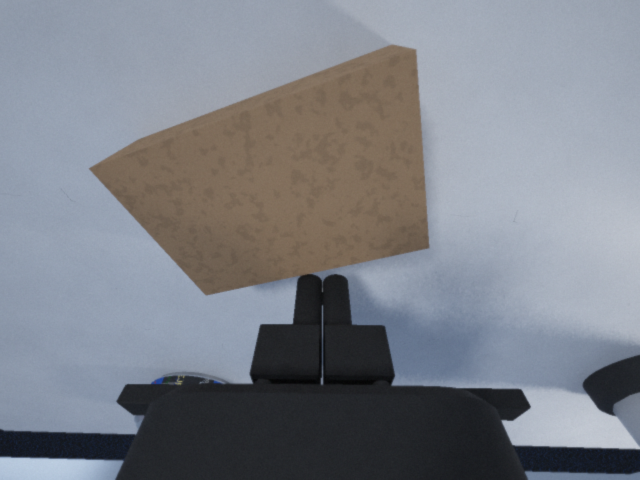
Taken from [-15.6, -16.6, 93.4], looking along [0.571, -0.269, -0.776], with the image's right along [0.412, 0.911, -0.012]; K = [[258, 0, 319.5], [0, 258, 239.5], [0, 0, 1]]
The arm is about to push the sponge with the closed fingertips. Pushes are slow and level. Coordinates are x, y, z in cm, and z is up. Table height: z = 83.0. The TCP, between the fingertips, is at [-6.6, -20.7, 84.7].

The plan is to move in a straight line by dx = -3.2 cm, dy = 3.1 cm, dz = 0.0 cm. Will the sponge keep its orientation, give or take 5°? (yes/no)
no

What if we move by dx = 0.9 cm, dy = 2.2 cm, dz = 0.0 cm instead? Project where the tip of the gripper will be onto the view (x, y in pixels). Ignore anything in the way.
[370, 281]
